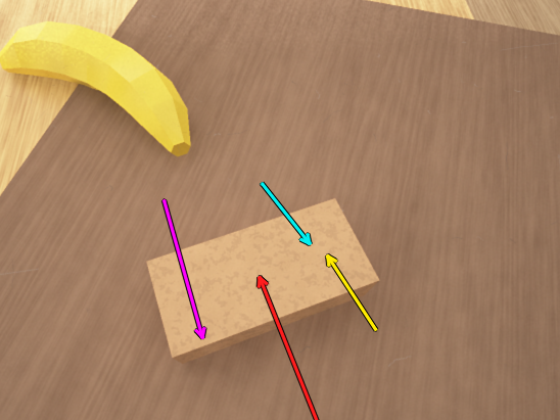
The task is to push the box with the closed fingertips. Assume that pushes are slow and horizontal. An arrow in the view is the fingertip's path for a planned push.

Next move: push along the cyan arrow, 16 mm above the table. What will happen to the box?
It slides, and turns clockwise by about 25° (seen from above).
